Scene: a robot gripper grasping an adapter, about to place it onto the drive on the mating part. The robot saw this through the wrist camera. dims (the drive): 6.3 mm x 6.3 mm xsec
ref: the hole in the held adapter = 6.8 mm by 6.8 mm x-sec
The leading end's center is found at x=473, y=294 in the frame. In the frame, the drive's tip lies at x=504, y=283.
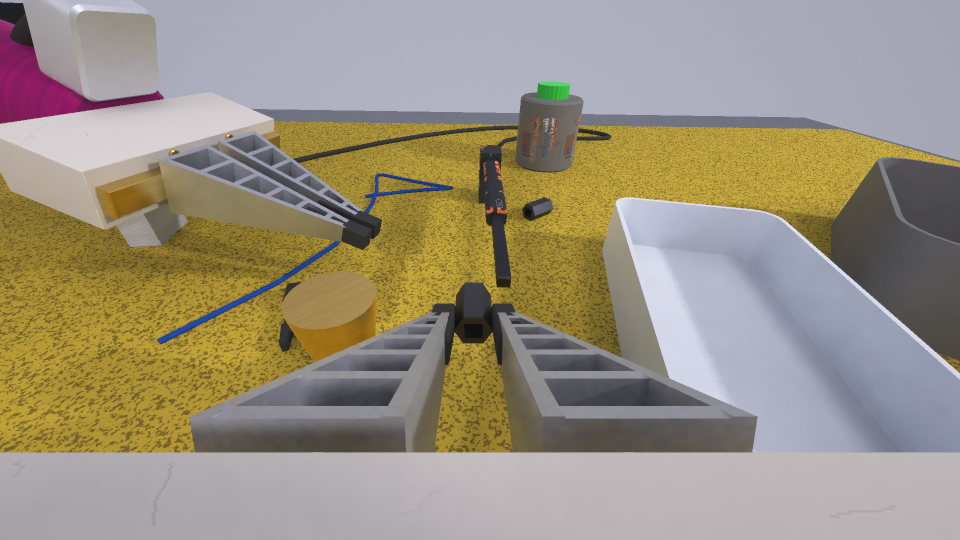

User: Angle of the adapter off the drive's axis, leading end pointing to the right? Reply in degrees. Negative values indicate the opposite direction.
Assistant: 0

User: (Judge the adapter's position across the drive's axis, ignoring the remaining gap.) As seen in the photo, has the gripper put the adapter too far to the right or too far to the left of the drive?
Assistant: It has put it too far to the left.

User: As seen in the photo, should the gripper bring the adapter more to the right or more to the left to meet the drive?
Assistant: It should bring it more to the right.

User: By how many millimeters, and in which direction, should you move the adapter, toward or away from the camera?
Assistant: 3.3 mm away from the camera

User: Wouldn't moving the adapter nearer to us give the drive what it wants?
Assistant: No
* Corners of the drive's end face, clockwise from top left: x=498, y=278, x=510, y=278, x=509, y=287, x=497, y=287
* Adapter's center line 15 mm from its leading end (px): x=473, y=317
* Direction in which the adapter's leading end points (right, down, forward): [0.00, -0.55, 0.84]
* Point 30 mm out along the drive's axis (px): x=509, y=331
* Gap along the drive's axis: 10.9 mm
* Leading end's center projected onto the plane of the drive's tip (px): x=473, y=279
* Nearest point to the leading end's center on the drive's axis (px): x=505, y=298
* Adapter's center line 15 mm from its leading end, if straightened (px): x=473, y=319
